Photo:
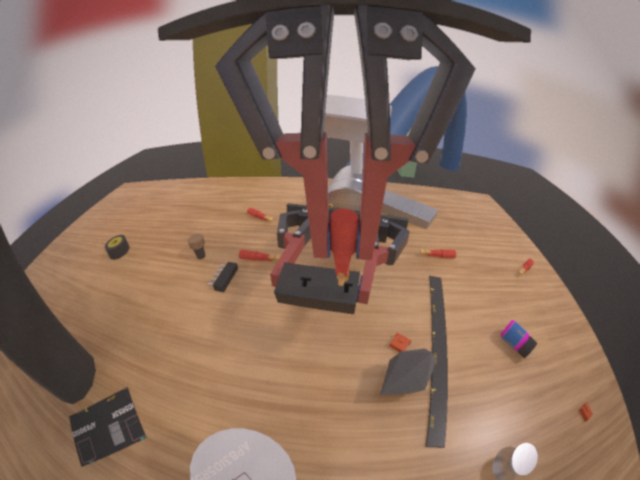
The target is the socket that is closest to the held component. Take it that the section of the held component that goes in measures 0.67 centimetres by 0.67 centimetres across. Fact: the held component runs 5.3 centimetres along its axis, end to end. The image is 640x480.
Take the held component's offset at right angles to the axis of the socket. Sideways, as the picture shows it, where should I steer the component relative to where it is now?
Further right

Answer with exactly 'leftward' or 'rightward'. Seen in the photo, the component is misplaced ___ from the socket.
leftward

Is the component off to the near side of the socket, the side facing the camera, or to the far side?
near

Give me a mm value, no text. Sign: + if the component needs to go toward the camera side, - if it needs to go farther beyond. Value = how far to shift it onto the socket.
-1.5

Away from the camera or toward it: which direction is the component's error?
Toward the camera.
